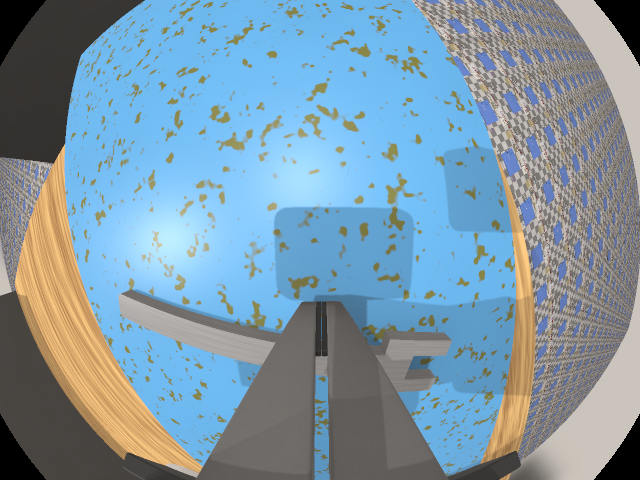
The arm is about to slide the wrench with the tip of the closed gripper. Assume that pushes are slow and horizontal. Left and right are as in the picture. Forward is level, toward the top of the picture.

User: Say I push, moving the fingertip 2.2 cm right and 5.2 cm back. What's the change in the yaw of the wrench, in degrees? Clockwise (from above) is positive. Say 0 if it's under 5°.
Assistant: 16
